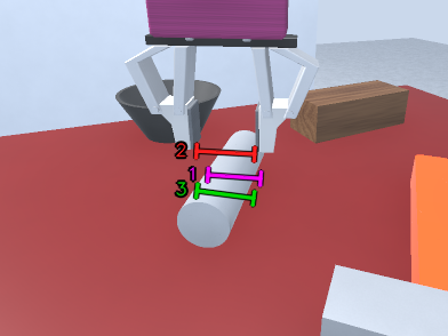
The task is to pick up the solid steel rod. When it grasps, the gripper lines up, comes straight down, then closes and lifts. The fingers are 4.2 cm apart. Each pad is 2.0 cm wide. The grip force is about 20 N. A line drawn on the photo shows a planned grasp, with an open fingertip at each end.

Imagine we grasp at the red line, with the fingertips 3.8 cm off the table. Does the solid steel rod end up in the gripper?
No.
